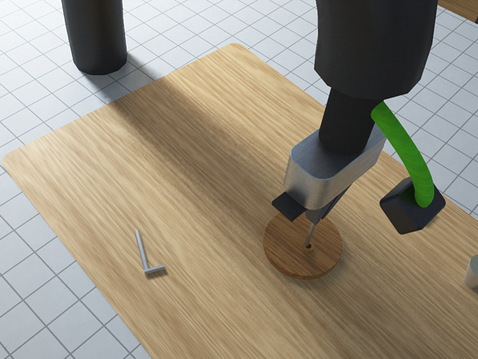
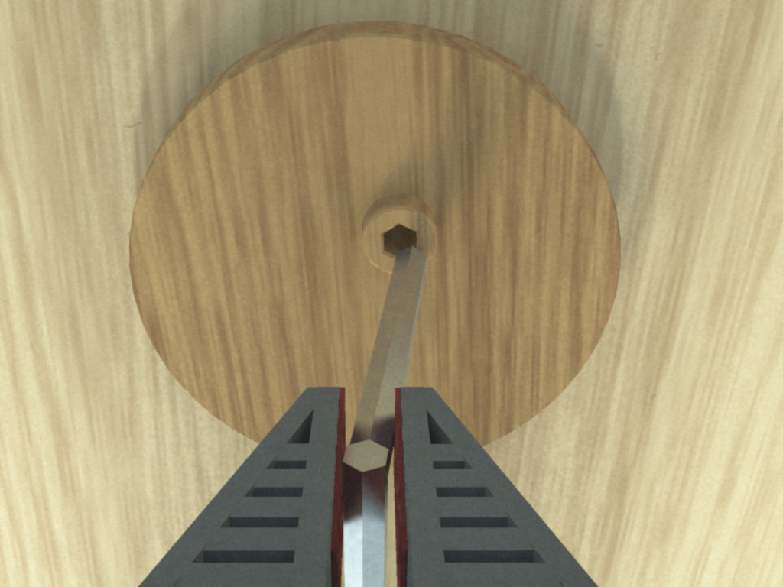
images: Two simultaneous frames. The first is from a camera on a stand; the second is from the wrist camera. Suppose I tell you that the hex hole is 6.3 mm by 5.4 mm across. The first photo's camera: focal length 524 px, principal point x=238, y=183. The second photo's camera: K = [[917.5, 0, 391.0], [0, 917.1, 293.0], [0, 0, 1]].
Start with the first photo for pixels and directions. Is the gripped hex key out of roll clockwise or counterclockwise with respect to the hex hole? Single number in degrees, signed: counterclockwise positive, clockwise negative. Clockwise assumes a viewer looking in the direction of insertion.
-4.0

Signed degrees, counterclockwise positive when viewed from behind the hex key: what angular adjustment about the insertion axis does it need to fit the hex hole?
+4.0

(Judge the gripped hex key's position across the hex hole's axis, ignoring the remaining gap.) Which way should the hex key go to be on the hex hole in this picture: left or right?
right

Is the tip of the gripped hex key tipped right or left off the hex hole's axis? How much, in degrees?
2.6 degrees left

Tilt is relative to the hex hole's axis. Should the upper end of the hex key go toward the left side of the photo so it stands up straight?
Yes

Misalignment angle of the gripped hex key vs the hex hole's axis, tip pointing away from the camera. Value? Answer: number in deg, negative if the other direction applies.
-7.8

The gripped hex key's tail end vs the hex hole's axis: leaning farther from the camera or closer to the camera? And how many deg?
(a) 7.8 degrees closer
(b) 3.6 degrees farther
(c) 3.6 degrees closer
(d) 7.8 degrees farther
d
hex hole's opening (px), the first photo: x=308, y=245
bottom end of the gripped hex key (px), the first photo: x=305, y=244
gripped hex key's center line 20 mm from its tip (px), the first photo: x=310, y=232
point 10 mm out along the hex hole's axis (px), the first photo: x=310, y=240
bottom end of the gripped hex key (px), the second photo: x=412, y=260
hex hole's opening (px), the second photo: x=400, y=242
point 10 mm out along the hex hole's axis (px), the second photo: x=401, y=271
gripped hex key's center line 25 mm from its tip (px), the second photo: x=393, y=345
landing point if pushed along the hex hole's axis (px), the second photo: x=411, y=255
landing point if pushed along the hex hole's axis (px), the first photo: x=305, y=245
